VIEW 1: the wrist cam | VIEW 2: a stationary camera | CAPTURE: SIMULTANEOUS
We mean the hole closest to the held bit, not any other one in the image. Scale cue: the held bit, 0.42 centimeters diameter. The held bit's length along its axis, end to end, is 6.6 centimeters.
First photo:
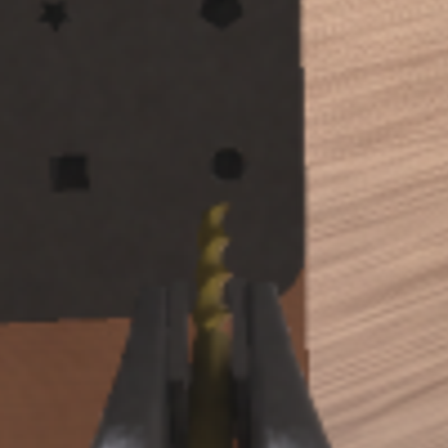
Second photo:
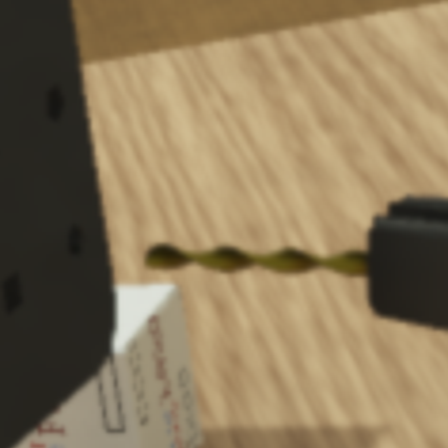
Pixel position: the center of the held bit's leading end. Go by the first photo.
(215,212)
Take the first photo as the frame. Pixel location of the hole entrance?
(228,166)
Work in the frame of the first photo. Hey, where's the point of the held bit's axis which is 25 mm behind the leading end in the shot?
(213,296)
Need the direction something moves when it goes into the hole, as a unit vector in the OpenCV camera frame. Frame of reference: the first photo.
[-0.02, -0.38, 0.92]
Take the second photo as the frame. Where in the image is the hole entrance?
(76,240)
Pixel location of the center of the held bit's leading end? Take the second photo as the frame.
(148,256)
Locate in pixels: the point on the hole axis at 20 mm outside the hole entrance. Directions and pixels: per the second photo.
(197,243)
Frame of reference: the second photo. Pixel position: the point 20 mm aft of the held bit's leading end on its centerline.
(270,260)
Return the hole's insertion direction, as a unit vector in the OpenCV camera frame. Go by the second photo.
[-0.93, -0.03, 0.37]
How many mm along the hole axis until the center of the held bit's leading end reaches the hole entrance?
12.7 mm
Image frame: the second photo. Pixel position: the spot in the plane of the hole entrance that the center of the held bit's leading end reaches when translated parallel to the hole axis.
(72,254)
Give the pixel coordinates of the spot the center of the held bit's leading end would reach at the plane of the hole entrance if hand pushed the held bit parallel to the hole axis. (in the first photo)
(214,177)
